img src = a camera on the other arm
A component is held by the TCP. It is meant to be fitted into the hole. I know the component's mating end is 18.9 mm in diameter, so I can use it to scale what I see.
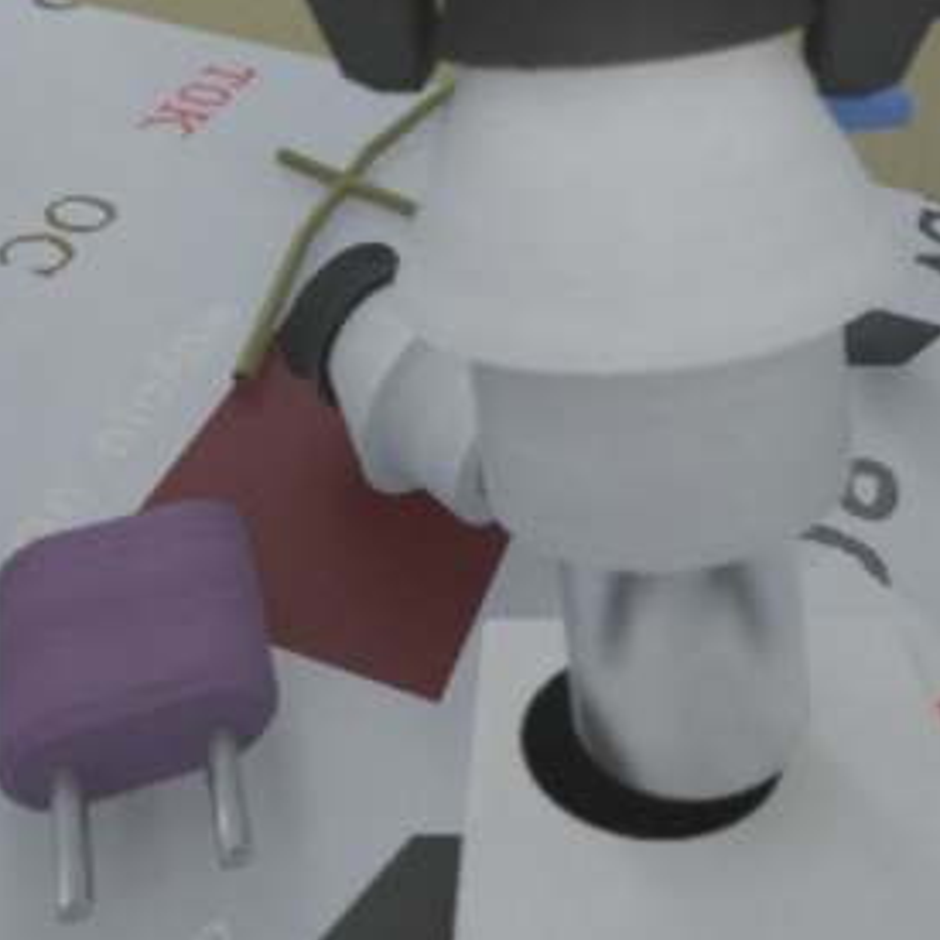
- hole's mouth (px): (651, 734)
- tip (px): (692, 712)
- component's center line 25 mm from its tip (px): (662, 422)
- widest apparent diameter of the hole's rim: 266 px
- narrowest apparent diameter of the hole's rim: 192 px
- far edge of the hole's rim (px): (655, 647)
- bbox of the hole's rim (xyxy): [520, 648, 785, 840]
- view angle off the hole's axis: 51 degrees
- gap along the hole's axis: 3.2 mm
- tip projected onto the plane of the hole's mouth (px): (691, 748)

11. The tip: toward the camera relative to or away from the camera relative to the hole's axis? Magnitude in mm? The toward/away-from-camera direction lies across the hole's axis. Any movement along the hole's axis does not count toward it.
1.2 mm toward

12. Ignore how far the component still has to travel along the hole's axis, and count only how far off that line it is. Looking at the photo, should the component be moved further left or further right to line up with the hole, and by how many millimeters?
Further left, 3.2 mm

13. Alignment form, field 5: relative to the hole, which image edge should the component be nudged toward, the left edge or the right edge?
Left edge

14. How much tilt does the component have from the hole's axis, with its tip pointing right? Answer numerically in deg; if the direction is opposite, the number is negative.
6
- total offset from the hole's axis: 3.4 mm
